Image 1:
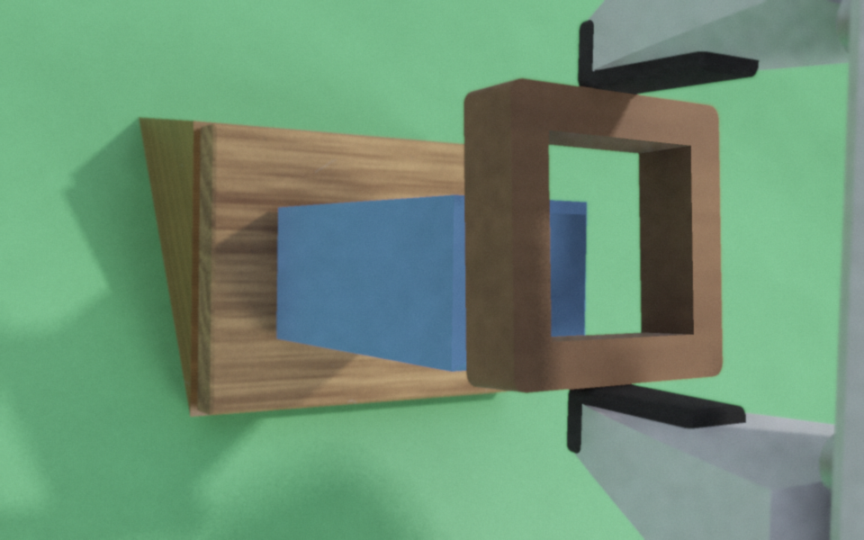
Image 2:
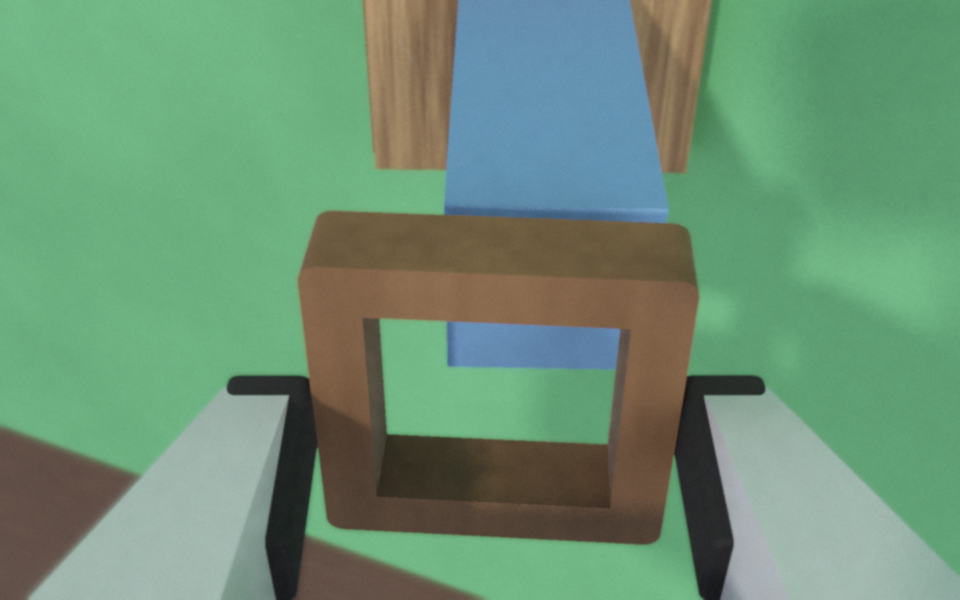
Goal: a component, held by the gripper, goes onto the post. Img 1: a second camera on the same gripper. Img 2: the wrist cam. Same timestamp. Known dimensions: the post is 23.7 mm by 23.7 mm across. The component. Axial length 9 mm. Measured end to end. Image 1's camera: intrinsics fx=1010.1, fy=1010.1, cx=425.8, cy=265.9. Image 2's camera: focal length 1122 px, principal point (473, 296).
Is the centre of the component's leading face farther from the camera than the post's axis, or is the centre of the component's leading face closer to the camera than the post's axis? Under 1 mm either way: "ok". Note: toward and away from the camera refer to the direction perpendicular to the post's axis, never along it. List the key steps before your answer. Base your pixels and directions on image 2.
Image 2: leading end at (498, 356), post at (551, 304)
Image 1: leading end at (573, 241), post at (531, 283)
Let g be the gap along the axis, d the offset away from image 2's camera, and s the offset to the right in image 2
s ≈ -5.8 mm
In image 2 it looks 5.2 mm out along the axis: 0.66 g + 0.75 d + 0.03 s = 5.2
In image 1 it looks 5.2 mm out along the axis: 0.63 g - 0.77 d + 0.07 s = 5.2
Solving: g = 8.5 mm, d = -0.3 mm
Answer: ok

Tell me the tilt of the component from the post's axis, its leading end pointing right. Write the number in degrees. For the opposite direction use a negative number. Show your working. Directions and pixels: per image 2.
Leading end at (498, 356)
10 mm back along its center line: (493, 424)
If it were straight, that would be at (498, 426)
The difference has a component of 4.1 px left
At about 10.16 px/mm, that's 4.1 / 10.16 = 0.4 mm
Its tail end leans asin(0.4 / 10) = 2° that way, so its leading end points right
Answer: 2

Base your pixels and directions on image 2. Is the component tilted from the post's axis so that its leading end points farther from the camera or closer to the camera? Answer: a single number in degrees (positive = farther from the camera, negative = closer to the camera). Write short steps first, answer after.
Leading end at (498, 356)
10 mm back along its center line: (493, 424)
If it were straight, that would be at (498, 426)
The difference has a component of 2.3 px closer to the camera
At about 6.97 px/mm, that's 2.3 / 6.97 = 0.3 mm
Its tail end leans asin(0.3 / 10) = 2° that way, so its leading end points farther from the camera
Answer: 2

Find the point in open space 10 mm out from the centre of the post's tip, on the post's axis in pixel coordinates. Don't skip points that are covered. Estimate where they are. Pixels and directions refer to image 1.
(579, 285)

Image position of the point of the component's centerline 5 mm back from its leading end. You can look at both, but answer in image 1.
(600, 239)

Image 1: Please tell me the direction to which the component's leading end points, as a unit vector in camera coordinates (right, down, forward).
[-0.57, 0.02, 0.82]

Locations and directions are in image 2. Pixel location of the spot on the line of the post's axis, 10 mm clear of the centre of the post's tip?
(554, 367)

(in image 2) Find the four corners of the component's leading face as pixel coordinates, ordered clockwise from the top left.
(313, 207), (692, 222), (653, 481), (340, 465)

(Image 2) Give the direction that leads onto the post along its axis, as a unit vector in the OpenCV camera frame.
[0.02, -0.65, 0.76]

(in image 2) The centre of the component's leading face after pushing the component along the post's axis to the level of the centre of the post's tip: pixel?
(499, 303)

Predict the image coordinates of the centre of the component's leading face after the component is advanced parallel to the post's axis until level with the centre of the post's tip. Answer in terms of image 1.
(532, 241)

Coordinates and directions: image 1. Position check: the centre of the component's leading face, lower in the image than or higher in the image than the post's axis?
higher

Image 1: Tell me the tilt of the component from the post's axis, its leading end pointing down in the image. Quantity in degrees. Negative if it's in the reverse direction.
2

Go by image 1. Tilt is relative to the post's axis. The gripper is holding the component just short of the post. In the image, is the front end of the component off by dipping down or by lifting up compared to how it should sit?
down
